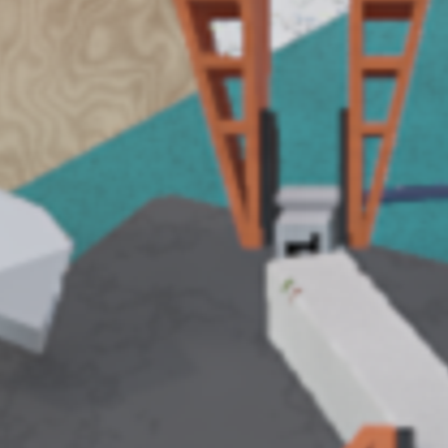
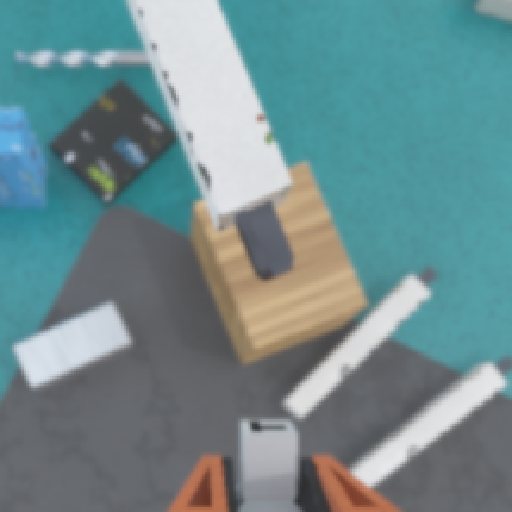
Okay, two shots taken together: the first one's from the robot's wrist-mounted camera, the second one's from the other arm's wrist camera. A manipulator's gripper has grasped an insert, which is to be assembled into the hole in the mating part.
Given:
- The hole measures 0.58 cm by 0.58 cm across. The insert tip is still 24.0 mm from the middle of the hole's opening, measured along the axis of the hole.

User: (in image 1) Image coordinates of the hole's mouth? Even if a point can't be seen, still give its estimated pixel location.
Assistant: [302, 249]

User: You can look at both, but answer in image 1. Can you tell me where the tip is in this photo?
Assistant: [284, 266]

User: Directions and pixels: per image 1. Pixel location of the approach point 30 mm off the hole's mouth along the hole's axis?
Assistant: [283, 301]

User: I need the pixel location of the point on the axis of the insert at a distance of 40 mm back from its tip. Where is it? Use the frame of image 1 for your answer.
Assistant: [398, 409]

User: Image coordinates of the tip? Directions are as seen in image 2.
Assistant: [278, 275]

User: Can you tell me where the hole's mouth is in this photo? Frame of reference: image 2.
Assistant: [268, 427]

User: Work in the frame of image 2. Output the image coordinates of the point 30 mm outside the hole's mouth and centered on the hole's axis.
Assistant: [275, 233]

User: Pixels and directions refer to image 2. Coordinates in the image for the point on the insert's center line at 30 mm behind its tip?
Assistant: [198, 75]

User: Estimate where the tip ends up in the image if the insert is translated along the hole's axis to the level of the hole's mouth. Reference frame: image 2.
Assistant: [272, 433]

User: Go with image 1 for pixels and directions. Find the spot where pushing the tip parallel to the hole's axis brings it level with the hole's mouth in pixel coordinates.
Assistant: [299, 229]

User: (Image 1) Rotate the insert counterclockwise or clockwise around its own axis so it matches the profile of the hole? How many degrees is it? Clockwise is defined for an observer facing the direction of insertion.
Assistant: Hard to tell from this view: somewhere between 9° clockwise and 22° counterclockwise. I'd look again from closer, or from another side.

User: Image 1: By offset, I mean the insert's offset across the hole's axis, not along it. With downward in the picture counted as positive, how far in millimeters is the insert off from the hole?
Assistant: -3 mm

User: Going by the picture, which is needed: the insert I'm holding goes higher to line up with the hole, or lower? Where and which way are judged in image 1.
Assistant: lower

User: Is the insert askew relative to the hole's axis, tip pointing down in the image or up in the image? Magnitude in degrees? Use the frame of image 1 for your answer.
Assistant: Up, 9°

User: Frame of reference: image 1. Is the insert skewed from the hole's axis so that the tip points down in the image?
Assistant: No

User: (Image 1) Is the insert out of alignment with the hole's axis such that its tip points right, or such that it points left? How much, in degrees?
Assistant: Left, 23°

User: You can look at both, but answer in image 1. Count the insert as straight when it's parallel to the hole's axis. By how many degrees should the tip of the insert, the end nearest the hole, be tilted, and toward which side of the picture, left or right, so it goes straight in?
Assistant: 23° to the right

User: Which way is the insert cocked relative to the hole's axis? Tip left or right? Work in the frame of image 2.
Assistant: Right
